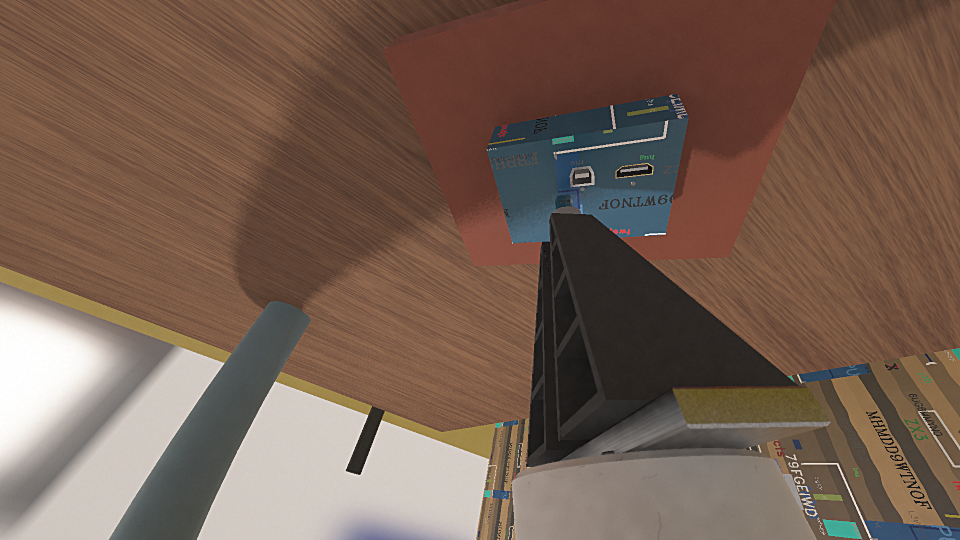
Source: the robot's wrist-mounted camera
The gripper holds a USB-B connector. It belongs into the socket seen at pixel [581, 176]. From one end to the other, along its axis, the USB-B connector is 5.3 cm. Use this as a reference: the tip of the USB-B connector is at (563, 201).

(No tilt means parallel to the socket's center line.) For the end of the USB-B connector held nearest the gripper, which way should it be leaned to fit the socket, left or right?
left

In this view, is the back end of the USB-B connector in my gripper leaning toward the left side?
No

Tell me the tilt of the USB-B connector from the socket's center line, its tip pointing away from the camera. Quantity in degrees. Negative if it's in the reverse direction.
3

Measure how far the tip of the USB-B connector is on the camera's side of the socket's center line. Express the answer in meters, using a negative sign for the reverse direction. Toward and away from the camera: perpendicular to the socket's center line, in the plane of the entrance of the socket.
-0.0091

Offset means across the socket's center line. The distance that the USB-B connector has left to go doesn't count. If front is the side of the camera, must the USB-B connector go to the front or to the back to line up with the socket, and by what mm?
To the front, 9.1 mm.

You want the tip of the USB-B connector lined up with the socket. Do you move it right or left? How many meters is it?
Right, 0.0082 m

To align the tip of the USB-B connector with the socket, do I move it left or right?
Right

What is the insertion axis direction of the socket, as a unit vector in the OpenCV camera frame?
[0.19, -0.75, 0.63]

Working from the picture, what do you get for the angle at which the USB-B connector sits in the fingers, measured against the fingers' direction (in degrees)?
8°

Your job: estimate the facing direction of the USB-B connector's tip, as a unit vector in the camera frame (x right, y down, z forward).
[0.07, -0.72, 0.69]

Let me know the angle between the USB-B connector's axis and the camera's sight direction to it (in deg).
34°

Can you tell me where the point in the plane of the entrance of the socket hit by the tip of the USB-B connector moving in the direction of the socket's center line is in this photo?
(563, 193)

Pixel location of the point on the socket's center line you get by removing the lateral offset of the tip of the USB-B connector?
(581, 184)

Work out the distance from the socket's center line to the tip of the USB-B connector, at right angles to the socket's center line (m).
0.0123 m
